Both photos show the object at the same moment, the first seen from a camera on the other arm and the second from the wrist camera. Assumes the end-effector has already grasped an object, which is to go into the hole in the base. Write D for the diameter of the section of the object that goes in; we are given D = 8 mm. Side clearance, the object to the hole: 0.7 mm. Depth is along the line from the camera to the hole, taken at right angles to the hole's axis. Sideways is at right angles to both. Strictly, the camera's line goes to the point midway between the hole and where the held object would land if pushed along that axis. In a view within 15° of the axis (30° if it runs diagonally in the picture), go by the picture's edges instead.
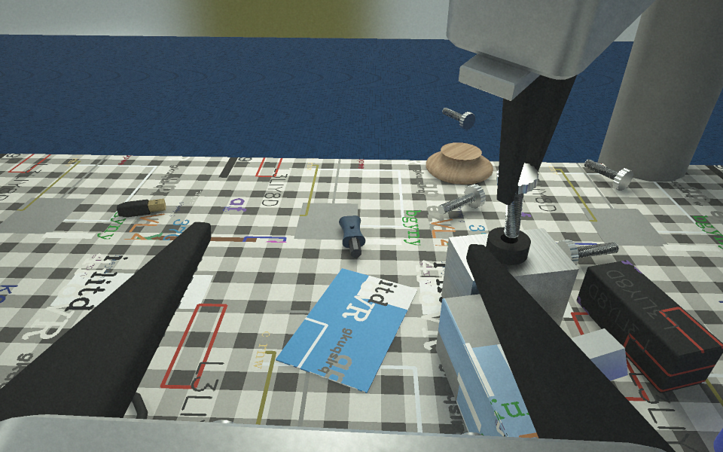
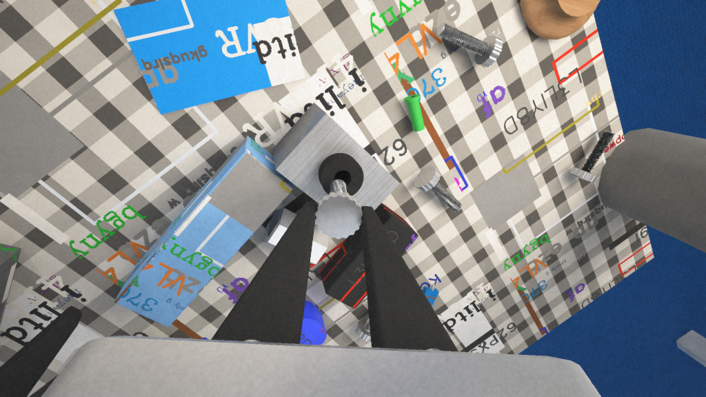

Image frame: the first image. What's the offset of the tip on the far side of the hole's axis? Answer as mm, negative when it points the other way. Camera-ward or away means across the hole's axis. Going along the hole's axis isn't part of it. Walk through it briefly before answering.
The first image: tip at (511, 233), hole at (509, 238)
The second image: tip at (338, 186), hole at (342, 178)
Let g be the gap along the axis, d the offset away from the first image's camera, and s the offset to the right in the first image
s ≈ 0.6 mm
In the first image it looks 3.1 mm out along the axis: 0.83 g + 0.55 d = 3.1
In the second image it looks -4.0 mm across the axis (right is positive): 0.96 d - 0.29 s = -4.0
Solving: g = 6.4 mm, d = -4.0 mm
So: -4.0

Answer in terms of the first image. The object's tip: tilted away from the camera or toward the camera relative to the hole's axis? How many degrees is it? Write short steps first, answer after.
If it were straight, the object would be seen about 57° from end-on
It's seen about 47° from end-on
Its back end leans 57 - 47 = 10° toward the camera, so its tip points away from the camera
So: Away, 10 degrees

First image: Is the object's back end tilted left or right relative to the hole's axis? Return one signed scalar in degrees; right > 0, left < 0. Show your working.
Tip at (511, 233)
20 mm back along its center line: (514, 204)
If it were straight, that would be at (518, 201)
The difference has a component of 3.4 px left
At about 2.05 px/mm, that's 3.4 / 2.05 = 1.7 mm
Its back end leans asin(1.7 / 20) = 5° that way, so its tip points right
So: -5

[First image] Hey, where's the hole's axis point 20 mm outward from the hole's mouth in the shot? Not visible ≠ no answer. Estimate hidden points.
(516, 207)

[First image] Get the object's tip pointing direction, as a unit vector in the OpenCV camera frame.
[0.14, 0.73, 0.67]

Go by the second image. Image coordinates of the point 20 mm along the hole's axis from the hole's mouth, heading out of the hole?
(351, 192)

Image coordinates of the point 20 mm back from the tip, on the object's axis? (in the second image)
(338, 200)

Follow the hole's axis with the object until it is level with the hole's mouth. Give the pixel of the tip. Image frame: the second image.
(335, 182)

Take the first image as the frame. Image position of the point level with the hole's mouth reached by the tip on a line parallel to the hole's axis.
(509, 242)
